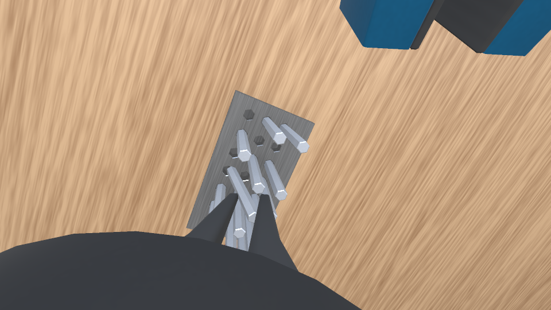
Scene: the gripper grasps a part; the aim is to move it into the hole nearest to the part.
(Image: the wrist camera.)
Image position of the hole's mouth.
(227, 170)

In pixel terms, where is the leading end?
(231, 170)

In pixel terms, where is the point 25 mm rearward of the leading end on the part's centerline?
(239, 187)

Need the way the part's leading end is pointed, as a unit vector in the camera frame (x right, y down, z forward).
[-0.37, -0.37, 0.85]

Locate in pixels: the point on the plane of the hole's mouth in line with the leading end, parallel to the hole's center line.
(231, 169)

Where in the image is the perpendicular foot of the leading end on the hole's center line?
(227, 171)

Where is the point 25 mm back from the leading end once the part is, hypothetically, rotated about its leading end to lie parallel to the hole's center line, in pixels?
(230, 185)

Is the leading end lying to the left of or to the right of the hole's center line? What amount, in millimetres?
2.4 mm right

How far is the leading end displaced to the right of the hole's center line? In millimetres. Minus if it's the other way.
2.4

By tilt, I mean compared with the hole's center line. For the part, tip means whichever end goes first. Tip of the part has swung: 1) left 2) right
1

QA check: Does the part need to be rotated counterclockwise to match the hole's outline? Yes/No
No

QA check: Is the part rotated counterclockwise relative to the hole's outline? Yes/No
Yes

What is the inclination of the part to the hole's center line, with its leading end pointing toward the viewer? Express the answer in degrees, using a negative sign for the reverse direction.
4

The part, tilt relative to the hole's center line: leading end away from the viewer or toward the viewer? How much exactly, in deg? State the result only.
4 degrees toward

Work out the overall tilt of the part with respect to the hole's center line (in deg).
13
